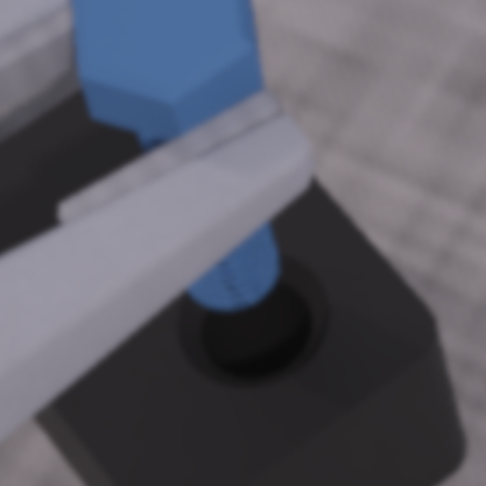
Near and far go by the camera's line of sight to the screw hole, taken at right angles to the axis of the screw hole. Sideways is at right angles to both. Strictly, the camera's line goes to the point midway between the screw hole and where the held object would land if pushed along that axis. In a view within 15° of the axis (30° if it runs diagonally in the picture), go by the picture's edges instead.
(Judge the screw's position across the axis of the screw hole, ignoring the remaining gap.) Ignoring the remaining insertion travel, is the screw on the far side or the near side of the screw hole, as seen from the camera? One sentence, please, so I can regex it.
It is on the far side.
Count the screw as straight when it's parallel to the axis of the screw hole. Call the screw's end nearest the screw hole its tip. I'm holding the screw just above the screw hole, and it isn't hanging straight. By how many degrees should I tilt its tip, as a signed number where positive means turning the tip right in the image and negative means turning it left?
2°
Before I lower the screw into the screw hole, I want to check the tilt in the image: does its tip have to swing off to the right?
Yes
